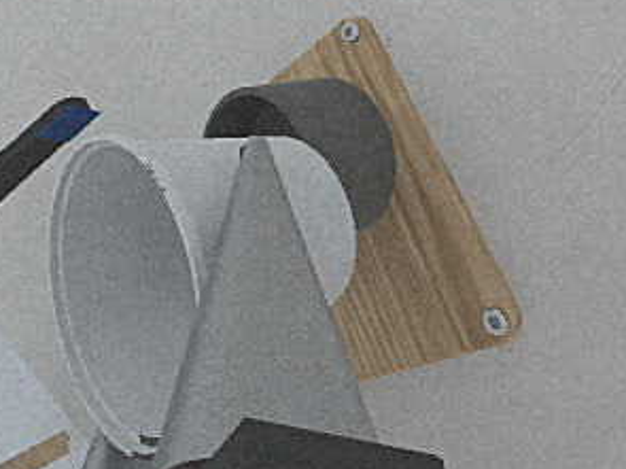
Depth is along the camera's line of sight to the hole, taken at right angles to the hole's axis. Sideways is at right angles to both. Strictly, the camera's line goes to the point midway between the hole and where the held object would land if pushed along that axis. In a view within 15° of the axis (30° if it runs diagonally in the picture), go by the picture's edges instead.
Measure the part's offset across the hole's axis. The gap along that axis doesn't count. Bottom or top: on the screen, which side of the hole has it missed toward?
bottom

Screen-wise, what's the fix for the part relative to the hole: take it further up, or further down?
Take it further up on the screen.

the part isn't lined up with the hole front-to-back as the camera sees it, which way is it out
forward, toward the camera
